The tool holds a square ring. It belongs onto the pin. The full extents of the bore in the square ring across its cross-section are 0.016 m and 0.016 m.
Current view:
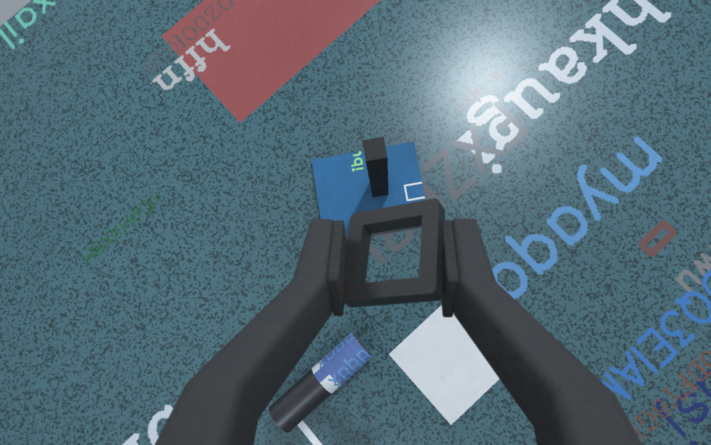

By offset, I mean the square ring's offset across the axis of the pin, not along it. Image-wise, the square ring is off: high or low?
Low

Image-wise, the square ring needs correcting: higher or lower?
Higher

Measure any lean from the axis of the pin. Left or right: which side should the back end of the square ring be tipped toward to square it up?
Right

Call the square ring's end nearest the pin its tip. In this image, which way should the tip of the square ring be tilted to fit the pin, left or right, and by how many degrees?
Left, 25 degrees

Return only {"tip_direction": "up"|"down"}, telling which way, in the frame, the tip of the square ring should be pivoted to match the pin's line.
{"tip_direction": "up"}

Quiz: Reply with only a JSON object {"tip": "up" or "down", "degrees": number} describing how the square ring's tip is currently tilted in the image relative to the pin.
{"tip": "down", "degrees": 21}

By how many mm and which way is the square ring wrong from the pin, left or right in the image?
7 mm right

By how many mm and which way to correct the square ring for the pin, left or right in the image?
7 mm left

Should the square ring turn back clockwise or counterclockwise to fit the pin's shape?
counterclockwise

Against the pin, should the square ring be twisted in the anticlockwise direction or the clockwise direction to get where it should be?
anticlockwise
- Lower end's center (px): (397, 257)
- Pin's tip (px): (374, 148)
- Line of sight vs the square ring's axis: 36 degrees
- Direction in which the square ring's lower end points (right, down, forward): [0.48, 0.49, 0.73]
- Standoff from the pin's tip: 48 mm
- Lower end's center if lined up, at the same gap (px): (368, 89)
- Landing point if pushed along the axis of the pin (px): (395, 270)
